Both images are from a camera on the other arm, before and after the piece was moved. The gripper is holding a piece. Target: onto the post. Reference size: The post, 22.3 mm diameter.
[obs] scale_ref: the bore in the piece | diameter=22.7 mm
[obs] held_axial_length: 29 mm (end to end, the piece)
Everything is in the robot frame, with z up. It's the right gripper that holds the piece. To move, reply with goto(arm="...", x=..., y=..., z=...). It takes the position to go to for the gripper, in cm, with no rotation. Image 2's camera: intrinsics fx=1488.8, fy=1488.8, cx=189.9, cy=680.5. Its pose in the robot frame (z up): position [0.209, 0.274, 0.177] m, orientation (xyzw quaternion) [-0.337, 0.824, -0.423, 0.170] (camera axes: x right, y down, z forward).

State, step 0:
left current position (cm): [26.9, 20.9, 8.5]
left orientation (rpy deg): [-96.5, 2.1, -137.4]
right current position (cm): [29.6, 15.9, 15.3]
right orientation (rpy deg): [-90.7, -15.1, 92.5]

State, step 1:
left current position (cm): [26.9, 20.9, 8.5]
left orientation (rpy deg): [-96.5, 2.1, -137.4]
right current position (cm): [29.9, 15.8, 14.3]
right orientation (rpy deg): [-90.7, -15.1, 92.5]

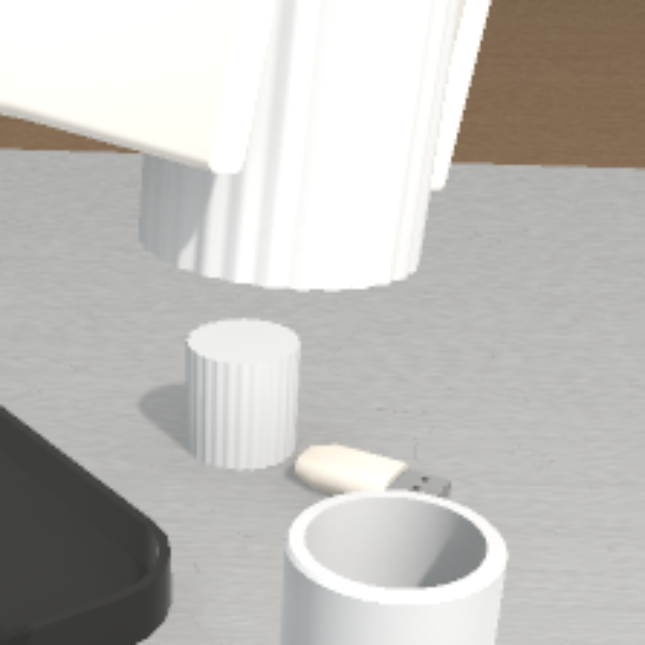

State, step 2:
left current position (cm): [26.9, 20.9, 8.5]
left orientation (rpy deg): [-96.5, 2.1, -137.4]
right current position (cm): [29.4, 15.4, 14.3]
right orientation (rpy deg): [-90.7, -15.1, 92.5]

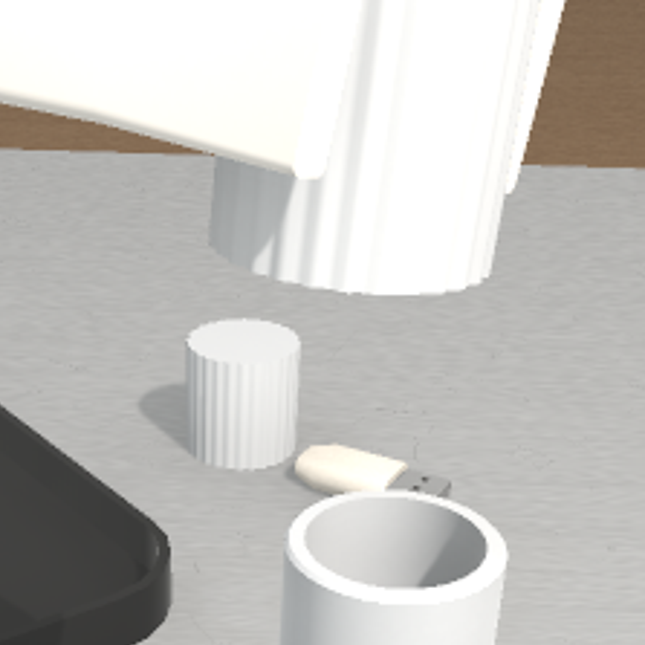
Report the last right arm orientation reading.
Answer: [-90.7, -15.1, 92.5]
